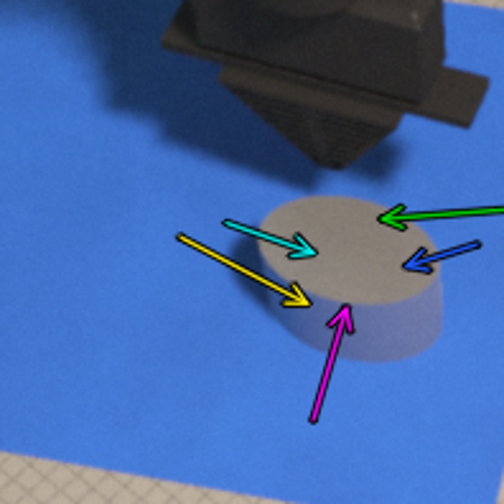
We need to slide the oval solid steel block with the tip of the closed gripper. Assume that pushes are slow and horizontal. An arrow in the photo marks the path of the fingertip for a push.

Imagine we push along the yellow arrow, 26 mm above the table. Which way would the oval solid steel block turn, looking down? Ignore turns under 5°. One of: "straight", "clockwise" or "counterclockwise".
counterclockwise
